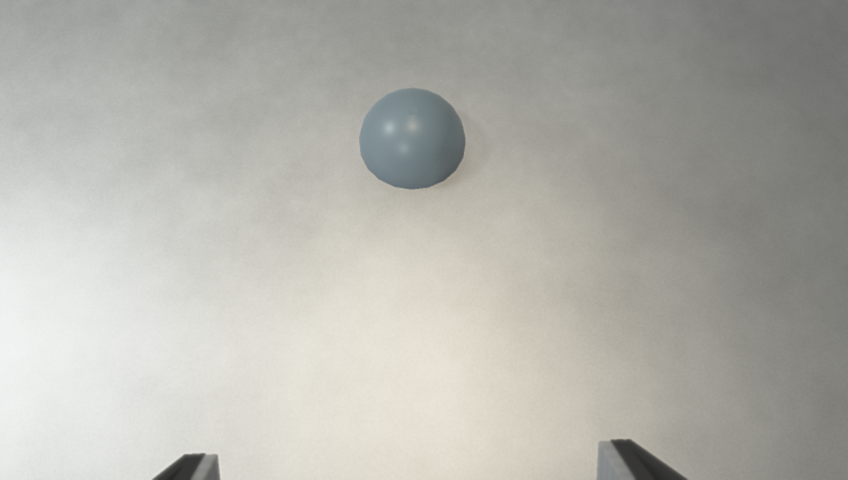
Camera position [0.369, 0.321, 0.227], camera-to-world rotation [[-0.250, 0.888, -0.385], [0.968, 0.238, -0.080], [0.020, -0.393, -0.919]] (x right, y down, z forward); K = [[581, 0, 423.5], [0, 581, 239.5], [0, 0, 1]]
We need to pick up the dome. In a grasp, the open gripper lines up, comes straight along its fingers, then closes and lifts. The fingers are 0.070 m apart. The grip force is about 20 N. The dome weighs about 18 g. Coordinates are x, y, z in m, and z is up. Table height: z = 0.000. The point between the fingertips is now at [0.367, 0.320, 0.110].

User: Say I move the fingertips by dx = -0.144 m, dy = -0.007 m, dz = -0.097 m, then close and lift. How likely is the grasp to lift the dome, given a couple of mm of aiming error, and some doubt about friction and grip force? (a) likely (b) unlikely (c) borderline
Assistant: b

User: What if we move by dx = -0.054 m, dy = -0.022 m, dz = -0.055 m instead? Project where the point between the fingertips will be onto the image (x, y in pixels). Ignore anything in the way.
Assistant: [388, 279]

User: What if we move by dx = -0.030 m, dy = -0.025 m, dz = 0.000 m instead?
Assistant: [331, 294]

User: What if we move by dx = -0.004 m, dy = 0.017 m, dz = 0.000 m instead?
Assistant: [501, 477]

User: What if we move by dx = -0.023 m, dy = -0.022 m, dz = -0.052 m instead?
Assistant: [357, 373]
